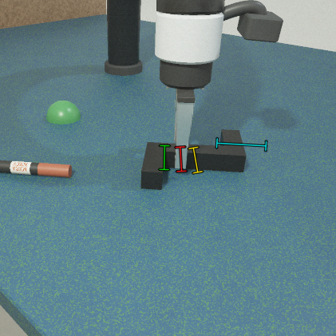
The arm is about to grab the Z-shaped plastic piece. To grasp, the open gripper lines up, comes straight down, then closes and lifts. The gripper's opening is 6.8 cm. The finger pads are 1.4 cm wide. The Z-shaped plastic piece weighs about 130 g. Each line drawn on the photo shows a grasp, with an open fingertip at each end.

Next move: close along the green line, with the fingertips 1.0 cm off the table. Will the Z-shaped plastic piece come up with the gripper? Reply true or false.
false
